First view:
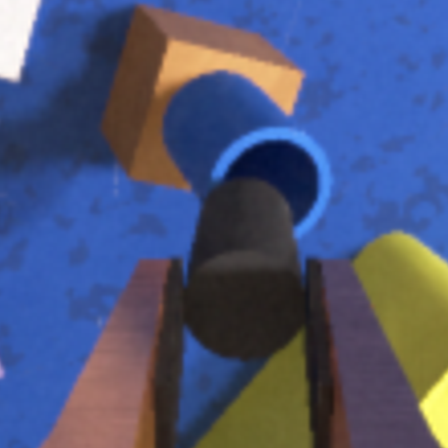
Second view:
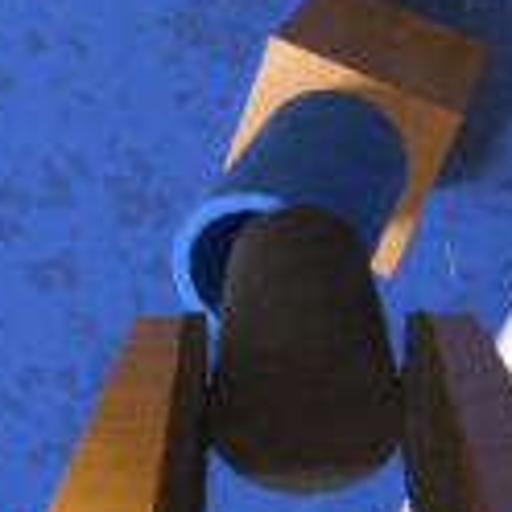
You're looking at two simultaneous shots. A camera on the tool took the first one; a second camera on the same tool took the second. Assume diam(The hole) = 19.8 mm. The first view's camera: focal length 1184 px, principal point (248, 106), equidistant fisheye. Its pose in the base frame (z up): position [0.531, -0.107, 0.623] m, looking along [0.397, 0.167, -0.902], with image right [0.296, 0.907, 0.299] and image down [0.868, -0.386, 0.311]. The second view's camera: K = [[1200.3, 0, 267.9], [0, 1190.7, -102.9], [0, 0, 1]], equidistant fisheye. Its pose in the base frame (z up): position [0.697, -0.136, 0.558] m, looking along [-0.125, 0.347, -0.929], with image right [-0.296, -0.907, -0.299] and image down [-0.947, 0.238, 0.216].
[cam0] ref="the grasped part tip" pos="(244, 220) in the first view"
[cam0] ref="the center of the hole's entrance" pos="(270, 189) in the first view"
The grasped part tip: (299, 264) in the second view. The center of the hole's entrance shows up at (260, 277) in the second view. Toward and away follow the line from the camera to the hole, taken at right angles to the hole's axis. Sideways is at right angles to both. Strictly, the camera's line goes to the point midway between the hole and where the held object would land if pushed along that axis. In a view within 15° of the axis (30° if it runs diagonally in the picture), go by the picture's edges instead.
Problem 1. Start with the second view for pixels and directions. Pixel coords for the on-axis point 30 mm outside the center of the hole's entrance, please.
(174, 410)
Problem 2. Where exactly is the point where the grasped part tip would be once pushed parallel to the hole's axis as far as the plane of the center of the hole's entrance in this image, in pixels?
(305, 254)
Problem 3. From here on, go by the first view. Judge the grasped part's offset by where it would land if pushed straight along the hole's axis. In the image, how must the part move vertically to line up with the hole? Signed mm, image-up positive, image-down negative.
+4.4 mm
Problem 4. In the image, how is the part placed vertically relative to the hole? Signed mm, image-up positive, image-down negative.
-4.4 mm
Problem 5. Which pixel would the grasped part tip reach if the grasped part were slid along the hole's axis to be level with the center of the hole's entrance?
(240, 214)
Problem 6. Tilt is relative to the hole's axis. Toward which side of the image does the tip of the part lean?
Right
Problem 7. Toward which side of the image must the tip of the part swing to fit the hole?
Left
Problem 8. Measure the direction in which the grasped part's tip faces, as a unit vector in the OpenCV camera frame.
[0.00, -0.34, 0.94]
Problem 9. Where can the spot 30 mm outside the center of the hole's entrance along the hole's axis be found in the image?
(328, 257)
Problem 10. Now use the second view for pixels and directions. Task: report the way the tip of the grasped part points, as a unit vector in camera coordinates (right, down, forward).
[0.00, -0.22, 0.98]
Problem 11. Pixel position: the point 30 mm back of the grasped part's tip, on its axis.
(305, 408)
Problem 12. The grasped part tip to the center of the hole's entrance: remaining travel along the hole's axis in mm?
2.7 mm
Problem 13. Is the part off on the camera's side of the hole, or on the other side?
the camera's side
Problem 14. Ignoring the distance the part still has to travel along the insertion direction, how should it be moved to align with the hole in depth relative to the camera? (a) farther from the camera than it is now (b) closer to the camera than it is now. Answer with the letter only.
a
